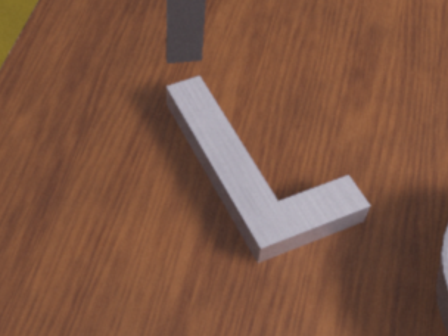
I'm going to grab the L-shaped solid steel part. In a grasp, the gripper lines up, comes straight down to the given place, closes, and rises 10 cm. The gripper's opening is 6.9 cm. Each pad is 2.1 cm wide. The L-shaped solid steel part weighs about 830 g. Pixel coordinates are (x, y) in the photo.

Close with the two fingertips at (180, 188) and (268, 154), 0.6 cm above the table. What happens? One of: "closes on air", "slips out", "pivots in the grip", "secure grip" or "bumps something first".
secure grip
